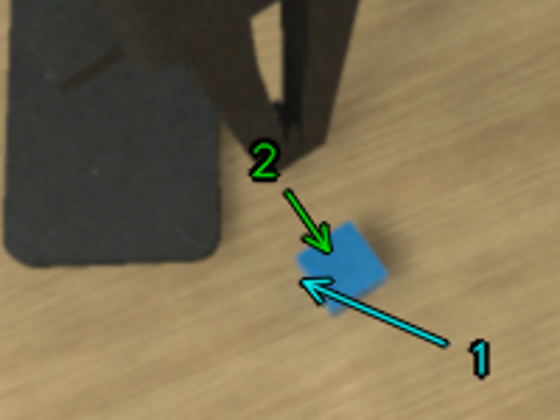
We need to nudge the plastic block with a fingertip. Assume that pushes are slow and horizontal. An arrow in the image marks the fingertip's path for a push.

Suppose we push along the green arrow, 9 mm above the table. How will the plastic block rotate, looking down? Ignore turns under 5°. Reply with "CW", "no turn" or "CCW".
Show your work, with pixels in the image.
The push goes from [287, 192] to [327, 250].
In the image, it goes mostly down.
The center of mass is at [341, 269].
The push's line passes through the center of mass.
Pushing down, through the center of mass, slides it with almost no turn.
Answer: no turn
